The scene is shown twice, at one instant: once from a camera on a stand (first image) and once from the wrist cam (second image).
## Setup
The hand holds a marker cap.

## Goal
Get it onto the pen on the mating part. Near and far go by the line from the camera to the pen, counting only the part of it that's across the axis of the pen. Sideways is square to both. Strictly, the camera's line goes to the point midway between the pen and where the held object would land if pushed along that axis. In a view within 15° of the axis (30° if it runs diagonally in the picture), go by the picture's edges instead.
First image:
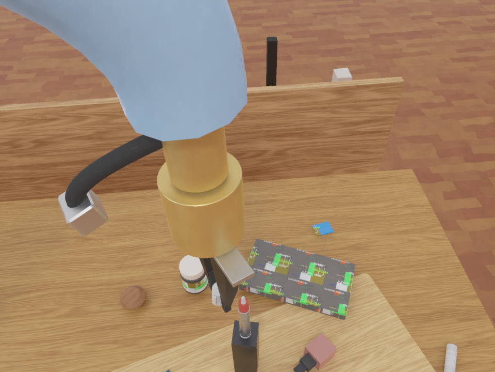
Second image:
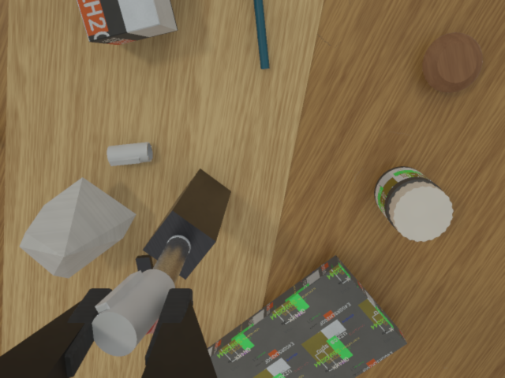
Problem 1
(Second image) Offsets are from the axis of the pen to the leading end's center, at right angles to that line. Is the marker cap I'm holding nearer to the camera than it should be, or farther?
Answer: It's nearer than it should be.
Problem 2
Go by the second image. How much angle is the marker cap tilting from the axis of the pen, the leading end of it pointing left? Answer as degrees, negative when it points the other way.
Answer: -10
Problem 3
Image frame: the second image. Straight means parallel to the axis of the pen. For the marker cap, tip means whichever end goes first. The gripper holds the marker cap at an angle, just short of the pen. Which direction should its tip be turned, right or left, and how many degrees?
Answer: Left, 10 degrees
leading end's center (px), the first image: [219, 298]
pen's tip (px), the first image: [243, 297]
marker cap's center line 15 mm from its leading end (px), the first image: [219, 294]
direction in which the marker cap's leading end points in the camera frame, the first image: [-0.06, 0.56, 0.83]
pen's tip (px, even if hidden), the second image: [133, 337]
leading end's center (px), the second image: [156, 287]
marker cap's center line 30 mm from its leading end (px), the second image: [114, 333]
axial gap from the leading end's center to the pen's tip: 2.9 mm
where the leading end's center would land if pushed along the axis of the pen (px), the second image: [158, 284]
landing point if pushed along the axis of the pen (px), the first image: [219, 300]
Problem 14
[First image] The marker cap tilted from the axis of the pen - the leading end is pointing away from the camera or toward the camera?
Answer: away
